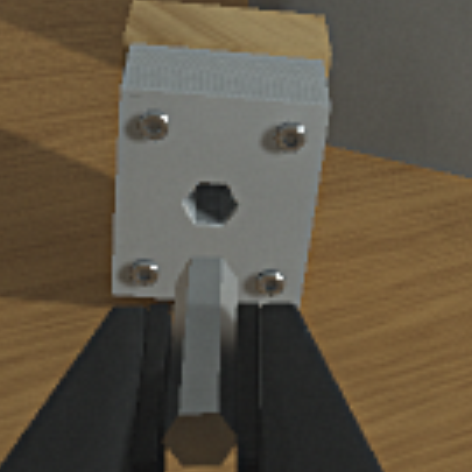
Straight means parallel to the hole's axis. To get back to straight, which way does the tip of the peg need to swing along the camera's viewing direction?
Toward the camera

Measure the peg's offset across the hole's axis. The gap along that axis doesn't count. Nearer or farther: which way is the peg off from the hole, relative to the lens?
Nearer

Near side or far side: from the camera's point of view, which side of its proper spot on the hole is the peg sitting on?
Near side

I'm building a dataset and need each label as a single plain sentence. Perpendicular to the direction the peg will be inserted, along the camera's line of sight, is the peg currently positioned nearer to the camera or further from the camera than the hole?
It is positioned nearer to the camera.
